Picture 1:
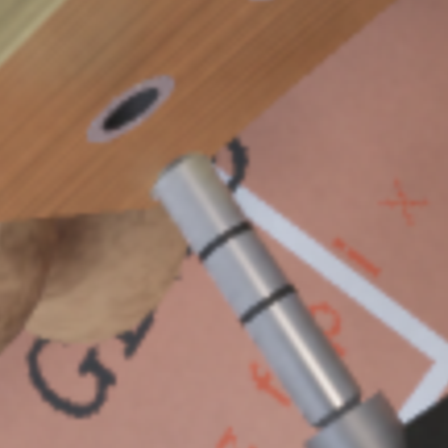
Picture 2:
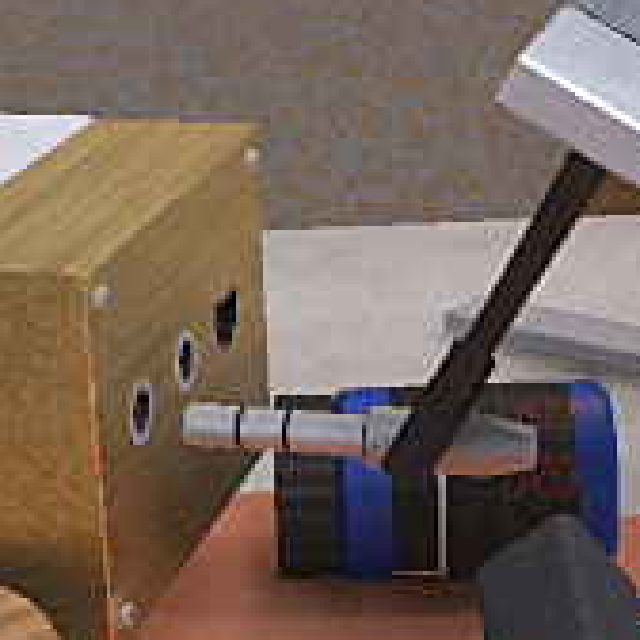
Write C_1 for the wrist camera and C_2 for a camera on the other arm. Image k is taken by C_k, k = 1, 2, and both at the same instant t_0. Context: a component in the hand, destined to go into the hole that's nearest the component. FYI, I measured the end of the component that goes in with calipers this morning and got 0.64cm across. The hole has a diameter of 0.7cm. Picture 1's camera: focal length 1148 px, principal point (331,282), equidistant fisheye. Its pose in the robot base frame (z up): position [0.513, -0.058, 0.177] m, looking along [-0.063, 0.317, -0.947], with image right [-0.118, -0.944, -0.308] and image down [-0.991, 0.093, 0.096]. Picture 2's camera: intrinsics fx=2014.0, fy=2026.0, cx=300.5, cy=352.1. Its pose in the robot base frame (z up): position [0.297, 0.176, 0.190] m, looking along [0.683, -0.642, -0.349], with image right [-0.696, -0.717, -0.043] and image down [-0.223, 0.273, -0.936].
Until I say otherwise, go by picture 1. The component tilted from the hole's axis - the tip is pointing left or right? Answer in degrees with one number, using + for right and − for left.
2

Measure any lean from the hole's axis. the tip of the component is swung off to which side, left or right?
right

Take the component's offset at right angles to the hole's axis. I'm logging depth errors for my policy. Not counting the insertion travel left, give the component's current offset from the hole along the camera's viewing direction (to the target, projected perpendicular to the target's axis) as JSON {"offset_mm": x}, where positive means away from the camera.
{"offset_mm": 1.5}

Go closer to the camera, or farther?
Closer.

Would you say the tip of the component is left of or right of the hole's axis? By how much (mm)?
right, 0.5 mm
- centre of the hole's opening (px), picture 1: (130,109)
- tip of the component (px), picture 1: (175,165)
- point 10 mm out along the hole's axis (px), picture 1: (185,188)
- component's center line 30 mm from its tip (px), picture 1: (341,416)
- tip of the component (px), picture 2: (185,423)
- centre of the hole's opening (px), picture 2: (141,411)
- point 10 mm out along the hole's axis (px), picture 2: (202,415)
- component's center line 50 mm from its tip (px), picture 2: (503,446)
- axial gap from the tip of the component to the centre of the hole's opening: 7.2 mm
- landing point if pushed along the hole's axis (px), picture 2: (141,420)
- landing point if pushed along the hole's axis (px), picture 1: (137,110)

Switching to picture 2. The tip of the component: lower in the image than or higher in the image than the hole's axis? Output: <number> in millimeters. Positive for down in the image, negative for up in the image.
1.4
